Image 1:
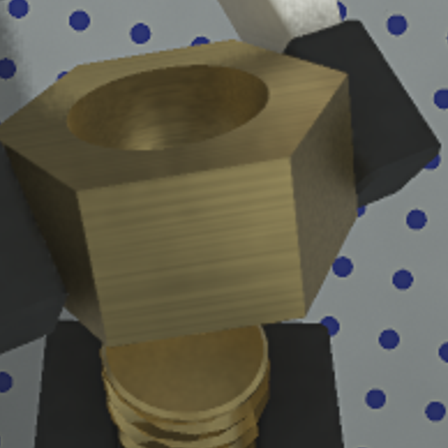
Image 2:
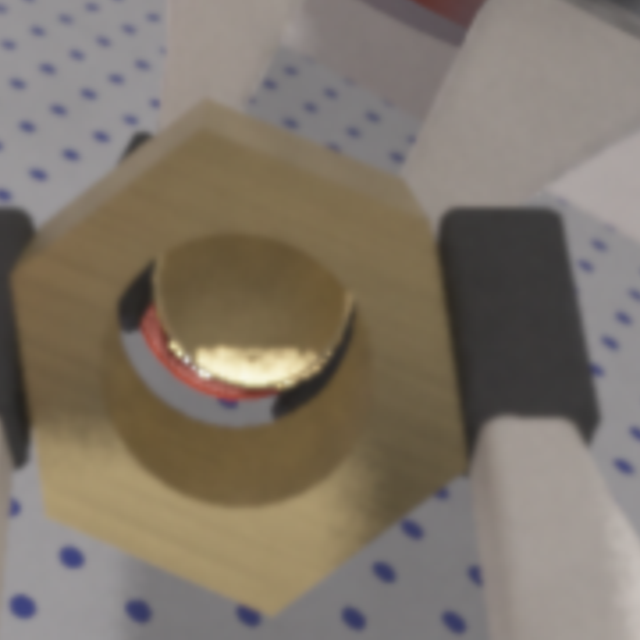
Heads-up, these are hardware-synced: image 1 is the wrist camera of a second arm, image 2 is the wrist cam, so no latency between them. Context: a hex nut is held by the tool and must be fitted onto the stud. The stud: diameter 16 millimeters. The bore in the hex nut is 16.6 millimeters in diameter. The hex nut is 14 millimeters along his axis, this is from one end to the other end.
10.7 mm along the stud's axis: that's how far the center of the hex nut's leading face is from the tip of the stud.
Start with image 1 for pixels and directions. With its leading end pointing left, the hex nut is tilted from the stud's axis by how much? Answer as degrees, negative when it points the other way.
-6
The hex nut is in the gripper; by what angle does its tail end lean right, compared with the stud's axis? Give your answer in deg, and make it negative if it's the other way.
-6
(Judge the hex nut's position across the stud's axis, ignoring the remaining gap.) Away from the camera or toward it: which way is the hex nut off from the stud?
away
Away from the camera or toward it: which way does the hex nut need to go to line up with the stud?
toward
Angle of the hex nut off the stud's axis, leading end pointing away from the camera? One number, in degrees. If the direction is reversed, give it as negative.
-14
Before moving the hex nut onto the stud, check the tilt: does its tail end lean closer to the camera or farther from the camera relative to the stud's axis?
farther
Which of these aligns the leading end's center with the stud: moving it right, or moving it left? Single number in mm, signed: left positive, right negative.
1
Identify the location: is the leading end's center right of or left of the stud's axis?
right
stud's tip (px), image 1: [184, 344]
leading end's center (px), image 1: [188, 245]
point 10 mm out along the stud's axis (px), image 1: [181, 270]
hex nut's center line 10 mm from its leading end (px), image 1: [172, 143]
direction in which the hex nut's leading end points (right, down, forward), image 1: [0.17, 0.91, 0.39]
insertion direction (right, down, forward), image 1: [0.08, 0.79, 0.61]
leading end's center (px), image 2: [235, 306]
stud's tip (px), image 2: [253, 282]
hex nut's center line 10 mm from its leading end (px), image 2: [236, 351]
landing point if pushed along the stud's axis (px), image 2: [232, 305]
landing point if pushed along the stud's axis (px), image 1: [190, 325]
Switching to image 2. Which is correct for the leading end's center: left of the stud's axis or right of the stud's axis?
left
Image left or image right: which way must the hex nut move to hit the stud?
Image right
